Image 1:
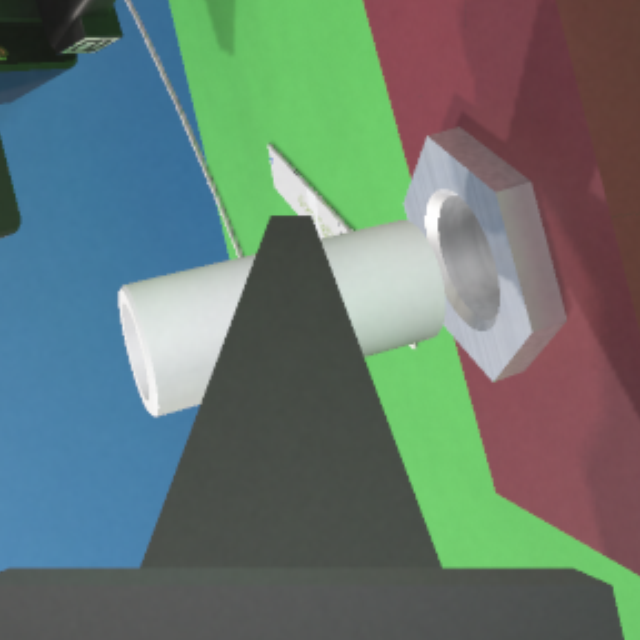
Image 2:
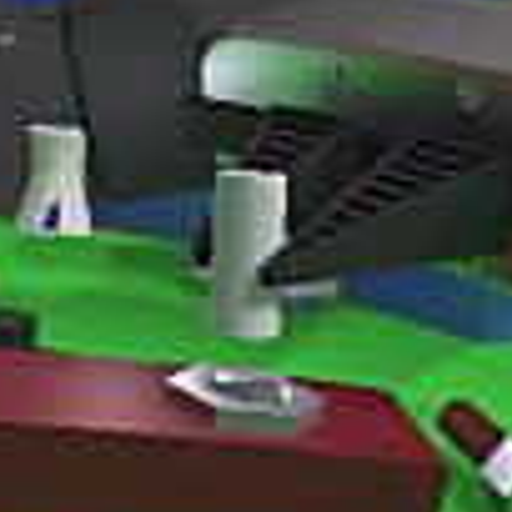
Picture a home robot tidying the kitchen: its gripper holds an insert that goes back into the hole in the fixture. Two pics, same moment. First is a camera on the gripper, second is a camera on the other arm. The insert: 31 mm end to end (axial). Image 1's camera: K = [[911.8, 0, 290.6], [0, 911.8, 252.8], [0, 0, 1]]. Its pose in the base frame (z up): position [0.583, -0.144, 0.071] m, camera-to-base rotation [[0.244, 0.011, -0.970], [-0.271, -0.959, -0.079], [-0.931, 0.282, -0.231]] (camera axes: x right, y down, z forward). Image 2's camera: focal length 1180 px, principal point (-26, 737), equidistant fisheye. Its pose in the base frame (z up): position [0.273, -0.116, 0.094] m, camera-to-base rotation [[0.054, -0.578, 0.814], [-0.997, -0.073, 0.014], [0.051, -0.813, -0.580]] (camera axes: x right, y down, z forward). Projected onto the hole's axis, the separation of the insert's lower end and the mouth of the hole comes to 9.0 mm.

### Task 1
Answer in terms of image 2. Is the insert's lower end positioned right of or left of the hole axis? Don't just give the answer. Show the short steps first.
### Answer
Leading end at (243, 331), hole at (246, 388)
Gap along the axis ≈ 9.0 mm
Pushed straight in, it lands at (236, 375)
Its miss has a component of 11.3 px left
Scale that way ≈ 5.27 px/mm
Offset = 11.3 / 5.27 = 2.1 mm
=> left

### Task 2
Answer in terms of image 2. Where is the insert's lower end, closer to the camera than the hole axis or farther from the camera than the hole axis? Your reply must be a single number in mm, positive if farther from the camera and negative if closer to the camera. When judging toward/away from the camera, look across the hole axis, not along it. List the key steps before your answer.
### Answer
Image 2: leading end at (243, 331), hole at (246, 388)
Image 1: leading end at (414, 279), hole at (460, 260)
Let g be the gap along the axis, d the offset away from image 2's camera, and s the offset to the right in image 2
s ≈ -2.1 mm
In image 2 it looks 10.7 mm out along the axis: 0.96 g + 0.29 d = 10.7
In image 1 it looks 5.3 mm out along the axis: 0.92 g - 0.37 d + 0.13 s = 5.3
Solving: g = 9.0 mm, d = 7.2 mm
=> +7.2

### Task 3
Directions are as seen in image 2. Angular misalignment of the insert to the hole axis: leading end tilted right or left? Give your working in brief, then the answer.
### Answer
Leading end at (243, 331)
30 mm back along its center line: (251, 175)
If it were straight, that would be at (263, 178)
The difference has a component of 12.8 px left
At about 5.48 px/mm, that's 12.8 / 5.48 = 2.3 mm
Its rear end leans asin(2.3 / 30) = 4° that way, so its leading end points right
=> right

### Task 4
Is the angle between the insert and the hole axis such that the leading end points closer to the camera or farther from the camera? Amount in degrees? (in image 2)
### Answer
closer, 4°

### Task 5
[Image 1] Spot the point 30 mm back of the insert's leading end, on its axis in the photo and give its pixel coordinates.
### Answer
(141, 350)

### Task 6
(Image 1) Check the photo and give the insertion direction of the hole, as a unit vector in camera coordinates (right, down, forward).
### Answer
[0.93, -0.28, 0.23]

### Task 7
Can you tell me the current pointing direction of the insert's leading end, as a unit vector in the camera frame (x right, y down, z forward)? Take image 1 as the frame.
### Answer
[0.93, -0.22, 0.31]

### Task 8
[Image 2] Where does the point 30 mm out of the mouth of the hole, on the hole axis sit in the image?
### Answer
(268, 233)

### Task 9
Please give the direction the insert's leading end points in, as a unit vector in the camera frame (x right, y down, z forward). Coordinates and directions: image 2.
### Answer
[0.01, 0.86, 0.51]

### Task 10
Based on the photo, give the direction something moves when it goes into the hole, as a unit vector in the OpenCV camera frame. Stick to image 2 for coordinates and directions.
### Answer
[-0.05, 0.81, 0.58]

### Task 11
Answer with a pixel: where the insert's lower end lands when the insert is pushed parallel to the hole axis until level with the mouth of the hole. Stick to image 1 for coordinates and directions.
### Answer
(488, 255)
